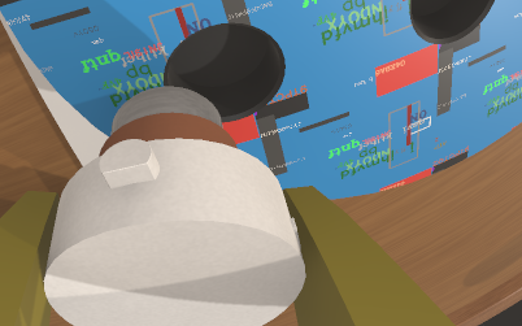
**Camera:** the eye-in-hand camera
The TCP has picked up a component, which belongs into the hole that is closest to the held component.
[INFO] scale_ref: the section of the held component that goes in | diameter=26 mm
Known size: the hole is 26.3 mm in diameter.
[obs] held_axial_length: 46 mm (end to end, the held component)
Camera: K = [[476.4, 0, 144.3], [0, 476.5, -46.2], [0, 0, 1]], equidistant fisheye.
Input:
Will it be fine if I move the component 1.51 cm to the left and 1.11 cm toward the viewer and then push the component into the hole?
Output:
No. That move goes the wrong way. Swing the component's back end 3° away from the viewer, pivoting on its leading end. Move the component 1.51 cm to the right and 1.11 cm toward the viewer. Then push it straight in.
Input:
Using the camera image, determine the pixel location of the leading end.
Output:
[166, 128]
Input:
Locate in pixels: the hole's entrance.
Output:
[225, 76]
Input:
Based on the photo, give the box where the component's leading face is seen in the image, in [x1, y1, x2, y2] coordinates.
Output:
[114, 86, 218, 165]
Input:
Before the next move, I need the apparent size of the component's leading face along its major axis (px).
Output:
104
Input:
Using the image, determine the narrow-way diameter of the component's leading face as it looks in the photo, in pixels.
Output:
79
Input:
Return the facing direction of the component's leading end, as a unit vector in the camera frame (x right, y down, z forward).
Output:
[0.00, -0.31, 0.95]
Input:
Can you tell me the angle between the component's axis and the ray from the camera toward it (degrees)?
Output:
39
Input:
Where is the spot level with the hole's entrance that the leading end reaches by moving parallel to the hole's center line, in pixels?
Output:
[166, 122]
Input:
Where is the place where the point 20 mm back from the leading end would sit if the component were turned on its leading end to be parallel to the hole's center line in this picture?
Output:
[170, 192]
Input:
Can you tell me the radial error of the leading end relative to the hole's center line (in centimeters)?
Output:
1.88
